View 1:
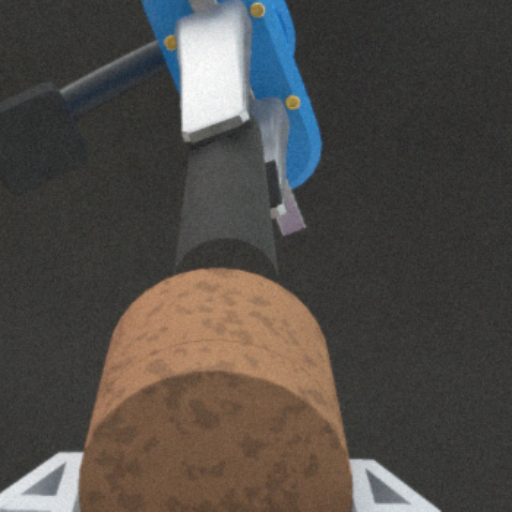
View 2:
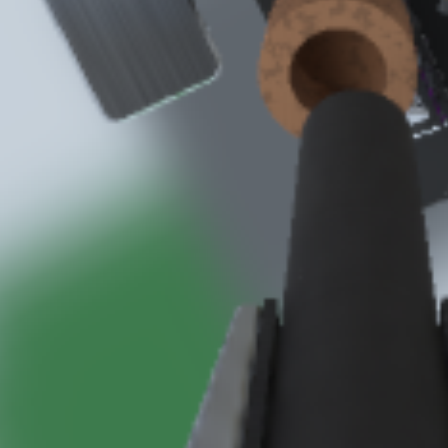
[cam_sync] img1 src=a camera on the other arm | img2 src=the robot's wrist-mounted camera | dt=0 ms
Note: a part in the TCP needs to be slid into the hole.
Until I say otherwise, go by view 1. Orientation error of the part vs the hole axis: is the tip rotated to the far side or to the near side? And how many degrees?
0 deg
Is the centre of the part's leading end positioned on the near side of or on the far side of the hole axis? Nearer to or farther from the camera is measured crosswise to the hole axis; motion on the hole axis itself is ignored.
Far side
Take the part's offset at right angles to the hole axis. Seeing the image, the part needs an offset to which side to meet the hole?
The left
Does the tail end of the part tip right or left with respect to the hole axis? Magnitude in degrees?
0 deg
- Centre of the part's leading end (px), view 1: [225, 287]
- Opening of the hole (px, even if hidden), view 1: [217, 370]
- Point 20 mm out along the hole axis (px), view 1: [219, 298]
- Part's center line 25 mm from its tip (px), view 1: [226, 227]
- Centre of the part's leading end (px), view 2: [357, 141]
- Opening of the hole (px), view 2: [338, 74]
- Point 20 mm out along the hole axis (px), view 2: [336, 117]
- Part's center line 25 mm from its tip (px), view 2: [358, 219]
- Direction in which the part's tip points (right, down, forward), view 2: [-0.01, -0.29, 0.96]
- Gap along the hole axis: 30.0 mm
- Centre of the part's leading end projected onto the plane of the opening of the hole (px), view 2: [355, 73]
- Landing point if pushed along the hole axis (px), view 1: [225, 391]
